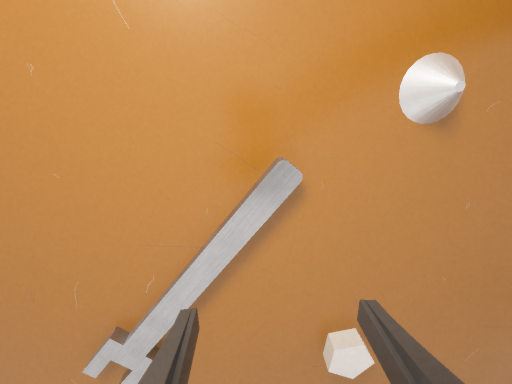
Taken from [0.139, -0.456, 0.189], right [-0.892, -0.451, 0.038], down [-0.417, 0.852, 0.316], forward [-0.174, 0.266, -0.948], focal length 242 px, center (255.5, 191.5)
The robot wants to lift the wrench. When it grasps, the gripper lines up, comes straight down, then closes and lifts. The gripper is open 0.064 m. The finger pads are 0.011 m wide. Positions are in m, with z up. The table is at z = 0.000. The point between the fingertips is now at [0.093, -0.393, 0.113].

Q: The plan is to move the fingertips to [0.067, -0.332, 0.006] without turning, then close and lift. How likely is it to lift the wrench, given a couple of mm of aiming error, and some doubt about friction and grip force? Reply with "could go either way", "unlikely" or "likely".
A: unlikely

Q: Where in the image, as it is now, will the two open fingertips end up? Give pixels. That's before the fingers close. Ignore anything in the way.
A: [222, 279] and [292, 275]

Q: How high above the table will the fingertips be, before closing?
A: 0.006 m

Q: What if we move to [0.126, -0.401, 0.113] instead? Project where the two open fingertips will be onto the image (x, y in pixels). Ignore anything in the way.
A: [123, 272] and [297, 264]

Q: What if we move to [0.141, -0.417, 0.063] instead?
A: [150, 178] and [269, 174]

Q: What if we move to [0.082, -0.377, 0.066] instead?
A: [220, 279] and [324, 274]

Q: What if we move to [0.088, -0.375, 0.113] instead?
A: [193, 353] and [344, 345]

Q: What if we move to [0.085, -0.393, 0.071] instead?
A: [225, 262] and [337, 257]

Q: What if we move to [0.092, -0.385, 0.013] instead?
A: [220, 224] and [299, 220]

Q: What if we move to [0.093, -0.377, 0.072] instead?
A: [201, 279] and [311, 274]

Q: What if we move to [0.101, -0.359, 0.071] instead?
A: [178, 297] and [285, 292]
